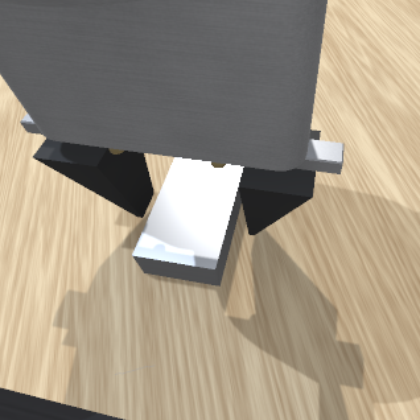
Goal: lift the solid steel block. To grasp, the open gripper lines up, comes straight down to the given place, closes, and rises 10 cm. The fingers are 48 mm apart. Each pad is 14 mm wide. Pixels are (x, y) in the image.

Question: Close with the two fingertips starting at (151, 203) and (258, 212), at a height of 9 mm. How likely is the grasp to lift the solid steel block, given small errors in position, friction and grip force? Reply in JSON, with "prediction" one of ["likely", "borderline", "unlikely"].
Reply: {"prediction": "likely"}
